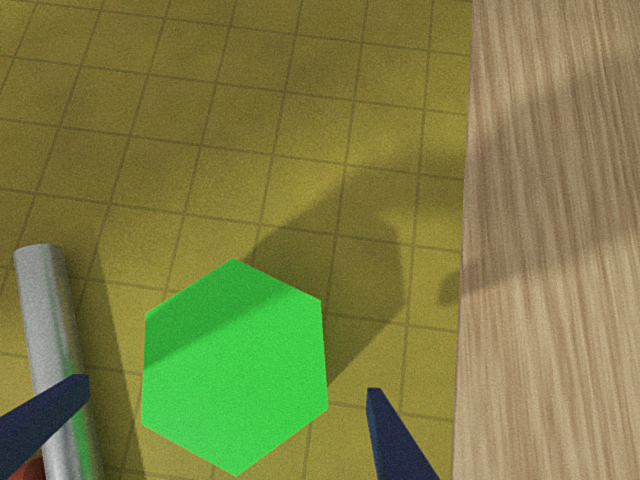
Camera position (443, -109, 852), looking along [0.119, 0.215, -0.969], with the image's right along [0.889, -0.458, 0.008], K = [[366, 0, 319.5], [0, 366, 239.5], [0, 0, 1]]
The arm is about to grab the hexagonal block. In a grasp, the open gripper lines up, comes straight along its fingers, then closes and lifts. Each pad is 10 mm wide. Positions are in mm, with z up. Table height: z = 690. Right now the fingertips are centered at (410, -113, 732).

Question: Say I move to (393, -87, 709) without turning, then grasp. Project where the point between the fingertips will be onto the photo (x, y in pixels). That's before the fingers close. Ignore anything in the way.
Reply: (172, 340)

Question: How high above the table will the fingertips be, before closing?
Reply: 19 mm

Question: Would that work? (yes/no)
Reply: no

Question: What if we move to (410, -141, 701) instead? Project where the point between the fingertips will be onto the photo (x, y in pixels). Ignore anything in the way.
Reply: (277, 450)

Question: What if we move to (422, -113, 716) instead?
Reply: (268, 369)

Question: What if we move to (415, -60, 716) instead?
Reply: (193, 247)

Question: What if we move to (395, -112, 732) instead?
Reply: (181, 415)
